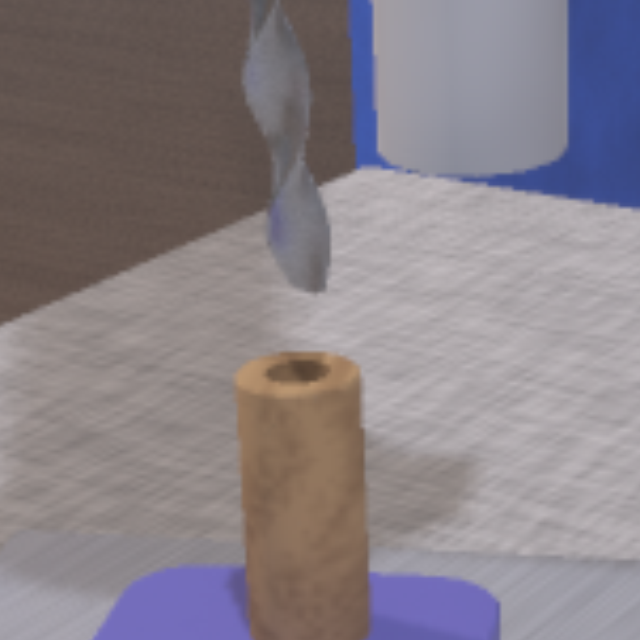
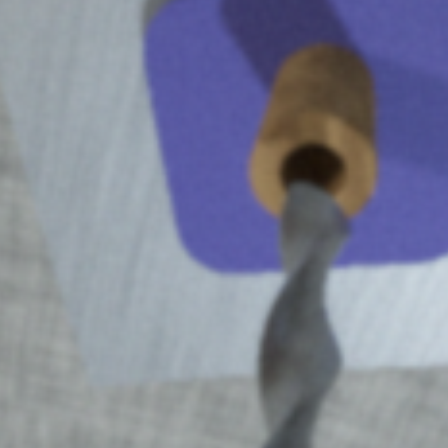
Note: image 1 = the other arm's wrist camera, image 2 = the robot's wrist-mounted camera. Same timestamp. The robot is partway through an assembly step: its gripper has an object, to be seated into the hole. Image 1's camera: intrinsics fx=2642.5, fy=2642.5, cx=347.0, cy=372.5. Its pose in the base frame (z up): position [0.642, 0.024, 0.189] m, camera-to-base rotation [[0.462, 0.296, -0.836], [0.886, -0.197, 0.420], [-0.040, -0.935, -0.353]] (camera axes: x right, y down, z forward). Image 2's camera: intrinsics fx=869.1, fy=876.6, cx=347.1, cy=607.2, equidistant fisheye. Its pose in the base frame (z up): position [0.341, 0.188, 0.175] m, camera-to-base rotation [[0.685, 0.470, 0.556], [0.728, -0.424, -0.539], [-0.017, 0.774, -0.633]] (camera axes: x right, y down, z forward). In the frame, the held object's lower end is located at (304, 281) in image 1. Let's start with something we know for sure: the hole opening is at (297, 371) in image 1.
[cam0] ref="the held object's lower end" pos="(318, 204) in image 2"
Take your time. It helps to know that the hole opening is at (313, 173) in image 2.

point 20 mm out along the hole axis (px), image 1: (289, 217)
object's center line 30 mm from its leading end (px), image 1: (272, 57)
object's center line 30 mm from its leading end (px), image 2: (295, 409)
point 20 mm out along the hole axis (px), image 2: (303, 247)
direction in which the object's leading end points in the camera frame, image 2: [0.04, -0.88, 0.47]
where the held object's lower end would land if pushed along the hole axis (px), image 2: (322, 166)
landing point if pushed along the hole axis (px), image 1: (309, 369)
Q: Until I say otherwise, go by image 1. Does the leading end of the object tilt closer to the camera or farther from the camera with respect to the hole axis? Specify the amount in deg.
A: farther, 10 deg
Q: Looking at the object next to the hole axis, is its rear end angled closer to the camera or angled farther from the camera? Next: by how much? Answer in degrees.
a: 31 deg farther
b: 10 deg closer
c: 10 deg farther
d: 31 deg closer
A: b
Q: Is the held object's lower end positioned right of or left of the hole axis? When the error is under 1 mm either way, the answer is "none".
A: right
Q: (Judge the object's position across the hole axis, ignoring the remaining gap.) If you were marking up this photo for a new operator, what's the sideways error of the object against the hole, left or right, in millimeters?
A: Right, 1 mm
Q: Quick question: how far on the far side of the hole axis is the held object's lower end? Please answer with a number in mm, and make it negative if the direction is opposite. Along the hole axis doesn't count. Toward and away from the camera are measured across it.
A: 1
